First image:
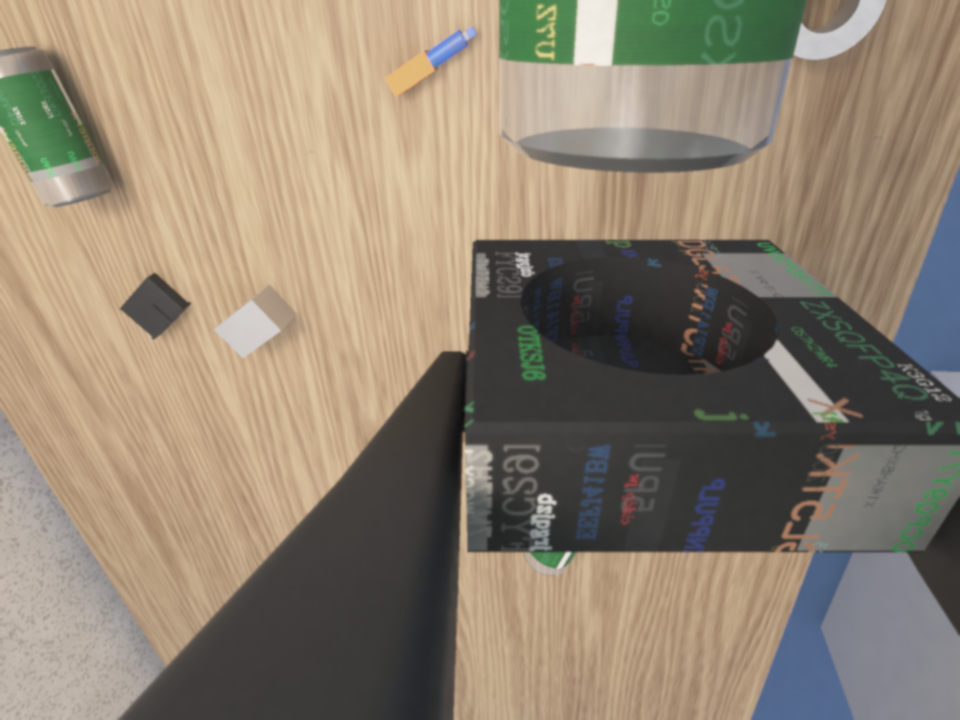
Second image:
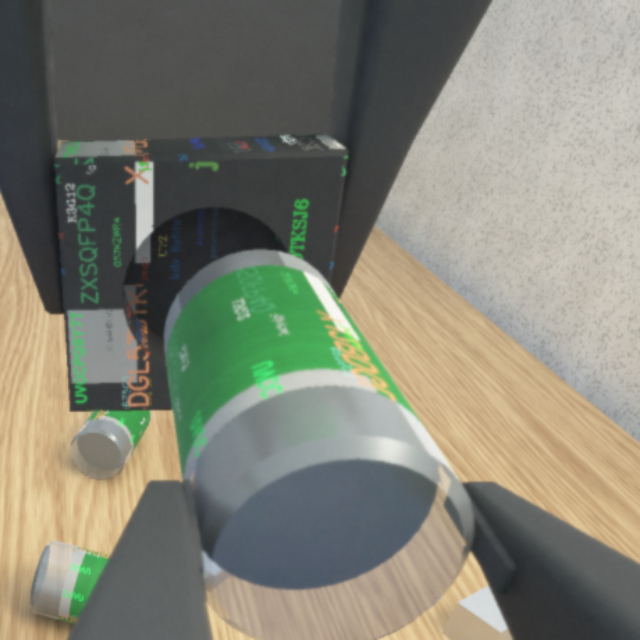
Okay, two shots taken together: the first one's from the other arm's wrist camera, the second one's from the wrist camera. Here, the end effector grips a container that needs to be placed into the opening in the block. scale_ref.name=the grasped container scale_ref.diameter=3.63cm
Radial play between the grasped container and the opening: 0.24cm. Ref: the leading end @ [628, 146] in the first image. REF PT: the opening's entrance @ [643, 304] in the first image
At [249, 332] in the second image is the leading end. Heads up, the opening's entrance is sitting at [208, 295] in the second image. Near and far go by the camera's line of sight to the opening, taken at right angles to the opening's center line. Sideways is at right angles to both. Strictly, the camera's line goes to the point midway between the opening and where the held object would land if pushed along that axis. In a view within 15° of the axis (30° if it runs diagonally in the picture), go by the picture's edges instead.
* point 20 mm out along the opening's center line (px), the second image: [216, 326]
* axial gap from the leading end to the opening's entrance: 25 mm
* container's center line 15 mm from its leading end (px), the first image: [642, 22]

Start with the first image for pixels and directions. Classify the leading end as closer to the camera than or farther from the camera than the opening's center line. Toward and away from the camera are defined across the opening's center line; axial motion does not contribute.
closer

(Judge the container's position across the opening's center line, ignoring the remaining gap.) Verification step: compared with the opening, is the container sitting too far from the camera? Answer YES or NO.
NO

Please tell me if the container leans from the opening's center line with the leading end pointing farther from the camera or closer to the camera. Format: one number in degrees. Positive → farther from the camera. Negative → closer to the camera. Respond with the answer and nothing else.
-1

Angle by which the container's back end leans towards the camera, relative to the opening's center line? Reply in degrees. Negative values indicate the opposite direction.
-1
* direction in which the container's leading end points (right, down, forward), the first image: [0.01, 0.86, 0.51]
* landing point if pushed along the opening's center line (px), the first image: [606, 306]

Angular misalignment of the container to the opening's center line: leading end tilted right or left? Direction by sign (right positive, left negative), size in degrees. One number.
1
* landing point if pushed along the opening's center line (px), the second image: [234, 292]
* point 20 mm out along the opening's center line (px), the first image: [664, 183]

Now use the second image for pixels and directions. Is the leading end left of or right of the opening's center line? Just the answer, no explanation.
right
